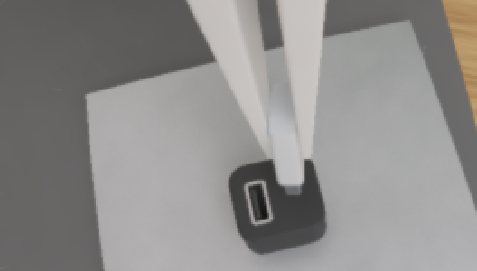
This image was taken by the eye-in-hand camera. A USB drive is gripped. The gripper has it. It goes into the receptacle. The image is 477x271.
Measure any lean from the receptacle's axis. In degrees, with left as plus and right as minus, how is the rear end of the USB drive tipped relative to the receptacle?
-2°
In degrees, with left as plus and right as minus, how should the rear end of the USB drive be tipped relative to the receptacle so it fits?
+2°
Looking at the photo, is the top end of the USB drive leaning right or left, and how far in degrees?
Right, 2°
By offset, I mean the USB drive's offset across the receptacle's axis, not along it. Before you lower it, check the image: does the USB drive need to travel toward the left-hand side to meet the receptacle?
Yes
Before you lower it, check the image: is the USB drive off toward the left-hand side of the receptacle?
No
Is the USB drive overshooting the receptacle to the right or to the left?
right
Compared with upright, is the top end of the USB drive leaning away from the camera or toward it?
away
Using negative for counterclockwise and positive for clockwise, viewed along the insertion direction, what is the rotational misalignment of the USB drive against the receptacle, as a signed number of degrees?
+14°
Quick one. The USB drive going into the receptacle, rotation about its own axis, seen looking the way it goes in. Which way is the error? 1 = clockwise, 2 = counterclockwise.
1
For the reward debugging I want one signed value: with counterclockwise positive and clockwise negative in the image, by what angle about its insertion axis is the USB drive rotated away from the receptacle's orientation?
-14°
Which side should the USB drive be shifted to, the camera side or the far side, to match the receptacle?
The camera side, 2 mm.
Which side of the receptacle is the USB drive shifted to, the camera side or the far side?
The far side, 2 mm.
